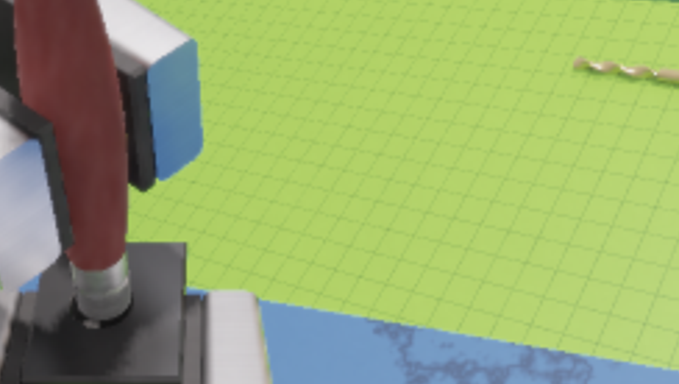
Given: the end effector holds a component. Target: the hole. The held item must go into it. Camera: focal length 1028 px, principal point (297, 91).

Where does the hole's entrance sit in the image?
(101, 303)
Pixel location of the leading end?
(104, 299)
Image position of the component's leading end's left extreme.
(77, 303)
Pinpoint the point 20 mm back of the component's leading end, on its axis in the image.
(85, 179)
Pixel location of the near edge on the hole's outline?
(102, 327)
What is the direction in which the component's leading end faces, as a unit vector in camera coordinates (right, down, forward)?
[-0.01, 0.77, 0.64]
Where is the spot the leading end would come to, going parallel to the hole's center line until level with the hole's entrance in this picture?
(105, 307)
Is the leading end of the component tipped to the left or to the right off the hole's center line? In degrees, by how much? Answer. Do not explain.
4.1° right
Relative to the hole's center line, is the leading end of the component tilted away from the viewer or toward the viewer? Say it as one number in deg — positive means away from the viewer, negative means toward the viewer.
1.5
